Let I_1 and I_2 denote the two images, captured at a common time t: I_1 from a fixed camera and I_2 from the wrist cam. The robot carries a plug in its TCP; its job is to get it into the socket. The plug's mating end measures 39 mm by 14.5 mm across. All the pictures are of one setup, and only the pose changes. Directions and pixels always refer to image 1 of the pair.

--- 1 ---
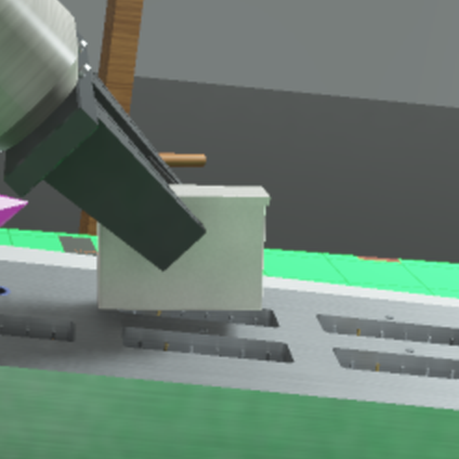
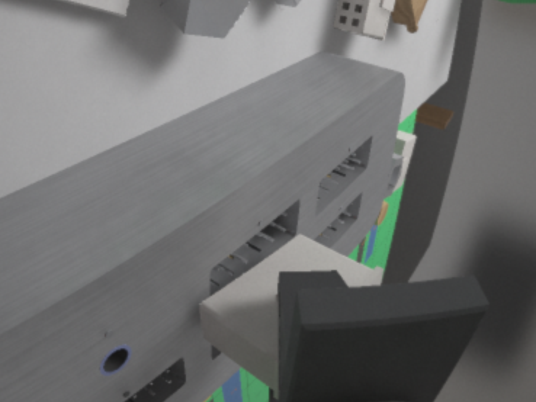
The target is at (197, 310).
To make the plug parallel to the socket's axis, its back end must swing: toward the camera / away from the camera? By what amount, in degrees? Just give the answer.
3.7 deg toward
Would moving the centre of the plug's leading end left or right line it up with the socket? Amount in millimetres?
4.8 mm right
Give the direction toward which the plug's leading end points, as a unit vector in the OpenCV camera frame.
[-0.03, 0.99, 0.12]

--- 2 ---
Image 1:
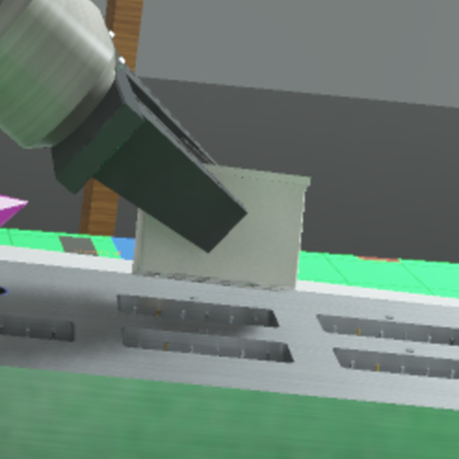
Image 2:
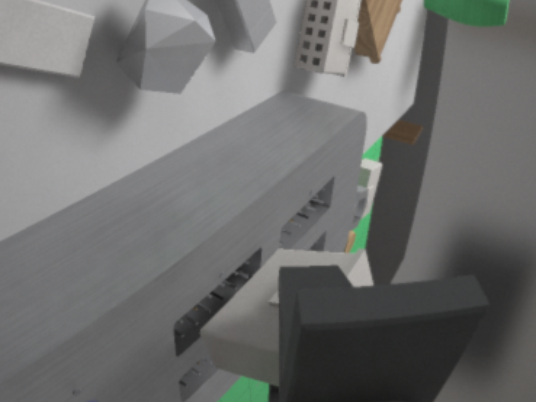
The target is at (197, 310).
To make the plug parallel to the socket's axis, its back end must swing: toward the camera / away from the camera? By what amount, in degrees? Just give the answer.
21.4 deg toward
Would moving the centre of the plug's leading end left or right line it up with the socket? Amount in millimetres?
2.9 mm left
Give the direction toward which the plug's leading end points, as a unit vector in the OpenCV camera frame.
[-0.10, 0.98, -0.18]

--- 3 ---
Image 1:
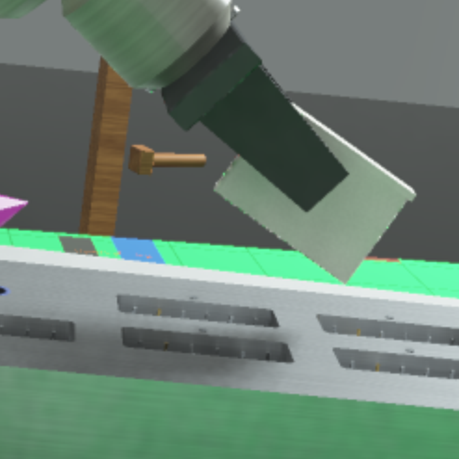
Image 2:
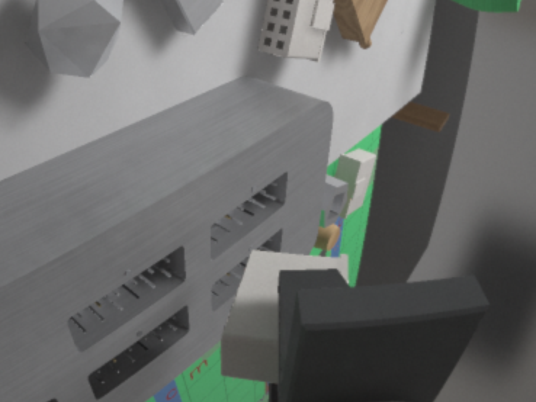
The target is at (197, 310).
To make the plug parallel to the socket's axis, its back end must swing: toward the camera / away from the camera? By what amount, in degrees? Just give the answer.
6.8 deg toward
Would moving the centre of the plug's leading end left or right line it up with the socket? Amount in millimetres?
17.2 mm left
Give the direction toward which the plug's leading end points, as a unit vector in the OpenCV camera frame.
[-0.58, 0.81, 0.08]

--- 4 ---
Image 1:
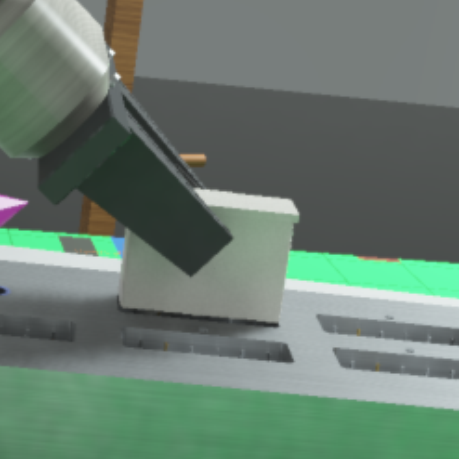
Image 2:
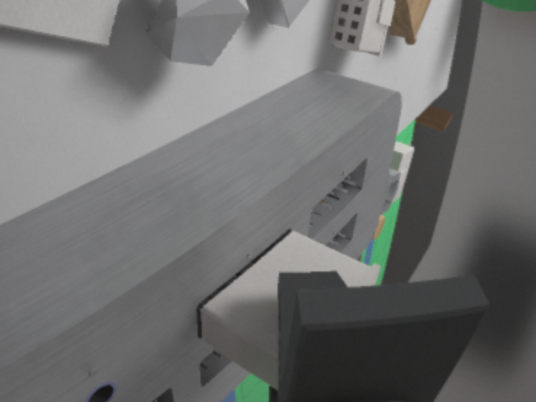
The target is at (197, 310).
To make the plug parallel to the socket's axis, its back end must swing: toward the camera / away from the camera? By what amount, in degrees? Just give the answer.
0.0 deg
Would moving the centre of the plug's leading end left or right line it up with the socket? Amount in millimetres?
0.0 mm
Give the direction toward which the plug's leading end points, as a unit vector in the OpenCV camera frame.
[-0.13, 0.97, 0.19]
